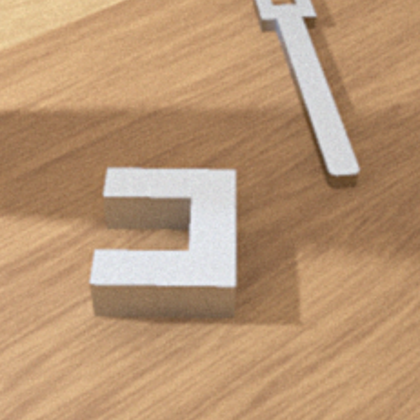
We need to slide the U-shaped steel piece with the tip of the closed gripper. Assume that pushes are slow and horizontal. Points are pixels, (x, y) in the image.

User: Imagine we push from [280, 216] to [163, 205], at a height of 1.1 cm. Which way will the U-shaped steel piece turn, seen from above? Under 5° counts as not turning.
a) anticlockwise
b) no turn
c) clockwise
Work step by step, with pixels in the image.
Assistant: In the image, it goes mostly left.
The center of mass is at [177, 239].
The push's line passes above the center of mass.
Pushing left, above the center of mass, turns it counterclockwise.
Answer: a
